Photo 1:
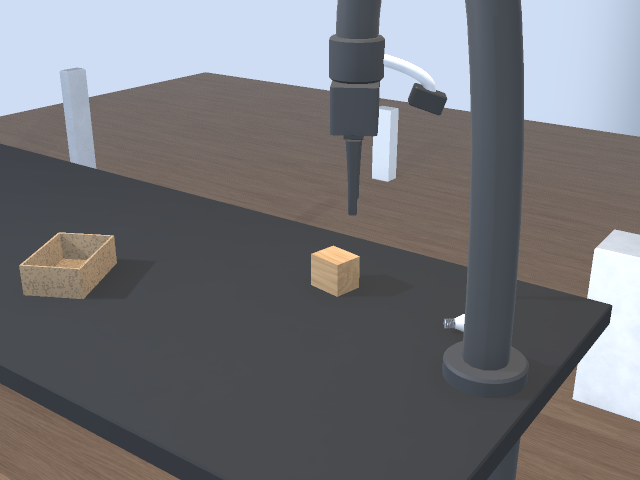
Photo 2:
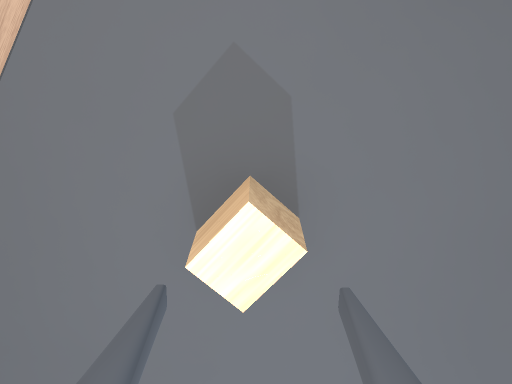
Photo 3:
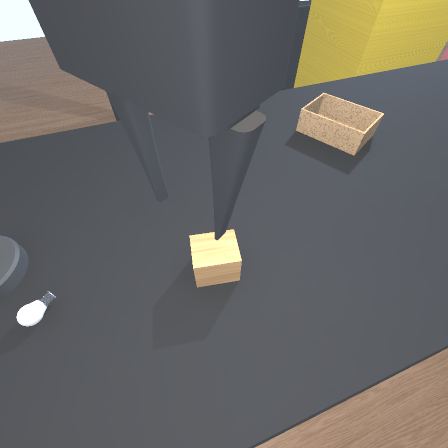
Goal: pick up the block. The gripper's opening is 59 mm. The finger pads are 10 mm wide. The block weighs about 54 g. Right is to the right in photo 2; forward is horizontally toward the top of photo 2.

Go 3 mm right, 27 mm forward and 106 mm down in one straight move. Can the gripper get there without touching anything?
Yes.
